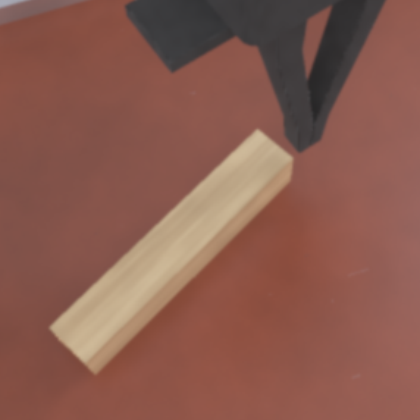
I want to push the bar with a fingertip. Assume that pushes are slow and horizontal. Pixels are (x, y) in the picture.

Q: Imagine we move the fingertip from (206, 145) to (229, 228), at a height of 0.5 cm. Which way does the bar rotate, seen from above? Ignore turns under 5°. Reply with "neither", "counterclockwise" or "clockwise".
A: clockwise

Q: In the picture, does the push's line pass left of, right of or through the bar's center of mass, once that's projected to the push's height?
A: Right of it

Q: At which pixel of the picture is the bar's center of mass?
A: (178, 248)

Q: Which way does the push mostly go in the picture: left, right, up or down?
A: down
